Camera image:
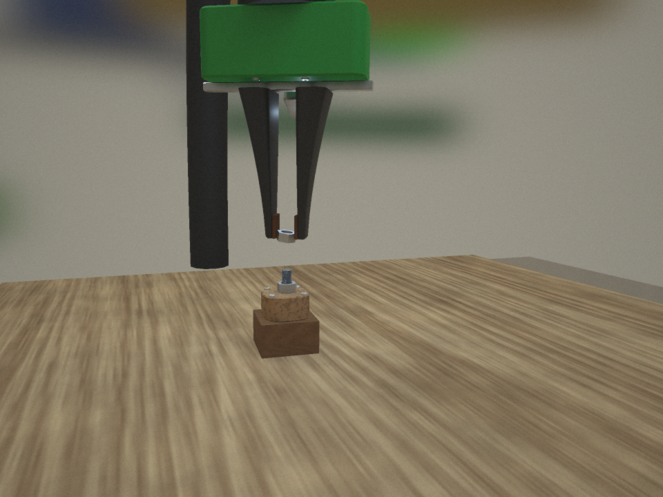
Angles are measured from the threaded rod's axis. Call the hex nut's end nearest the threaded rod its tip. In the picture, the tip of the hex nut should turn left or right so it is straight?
right
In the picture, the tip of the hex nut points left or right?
left
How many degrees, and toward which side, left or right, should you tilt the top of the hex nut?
7 degrees, left
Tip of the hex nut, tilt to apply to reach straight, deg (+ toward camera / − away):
6°
